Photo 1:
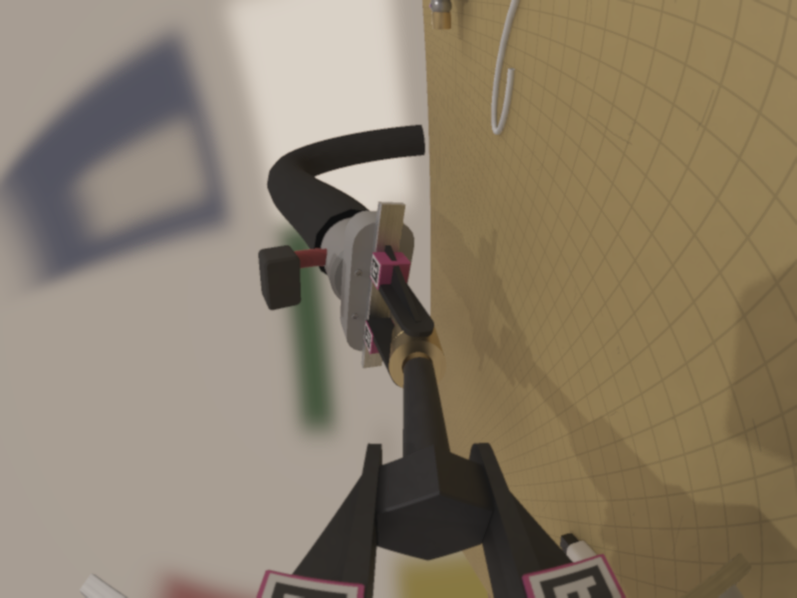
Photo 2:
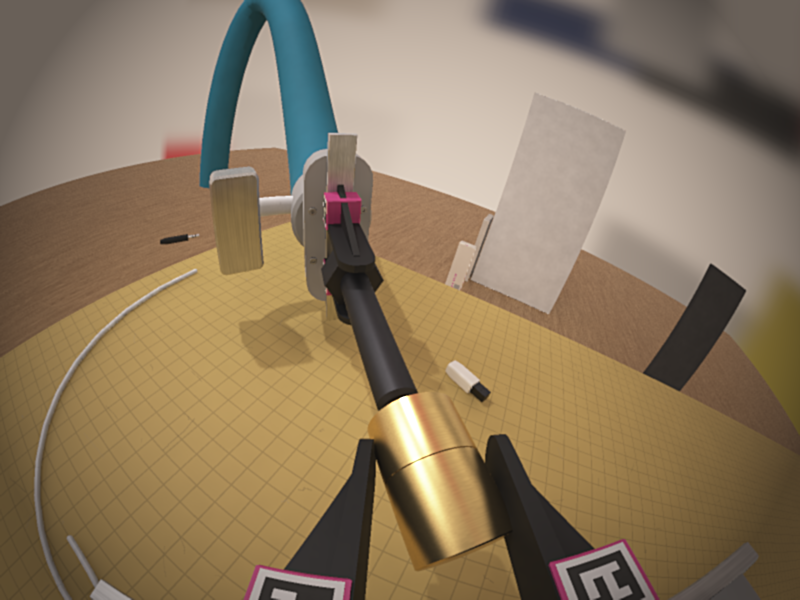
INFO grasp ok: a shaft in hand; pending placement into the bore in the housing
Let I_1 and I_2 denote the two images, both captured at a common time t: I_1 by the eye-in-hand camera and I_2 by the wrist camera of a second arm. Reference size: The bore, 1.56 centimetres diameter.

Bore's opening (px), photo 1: (417, 367)
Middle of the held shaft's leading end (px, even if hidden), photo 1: (418, 369)
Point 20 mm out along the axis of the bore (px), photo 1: (419, 387)
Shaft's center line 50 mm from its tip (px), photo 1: (425, 437)
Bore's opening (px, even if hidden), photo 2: (411, 420)
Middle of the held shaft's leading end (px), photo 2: (399, 405)
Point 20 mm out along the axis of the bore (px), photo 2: (392, 372)
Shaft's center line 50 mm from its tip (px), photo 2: (364, 309)
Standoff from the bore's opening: 6 mm
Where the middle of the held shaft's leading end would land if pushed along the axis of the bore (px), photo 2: (405, 421)
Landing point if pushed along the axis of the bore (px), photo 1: (418, 363)
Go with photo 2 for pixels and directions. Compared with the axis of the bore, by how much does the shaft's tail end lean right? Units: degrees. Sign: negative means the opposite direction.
0
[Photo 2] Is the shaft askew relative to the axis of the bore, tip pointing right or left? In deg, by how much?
0°
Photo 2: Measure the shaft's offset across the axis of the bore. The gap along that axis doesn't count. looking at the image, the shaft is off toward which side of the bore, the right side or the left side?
the left side
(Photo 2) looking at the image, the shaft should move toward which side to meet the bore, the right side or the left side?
the right side
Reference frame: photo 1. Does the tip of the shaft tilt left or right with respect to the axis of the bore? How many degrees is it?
0°
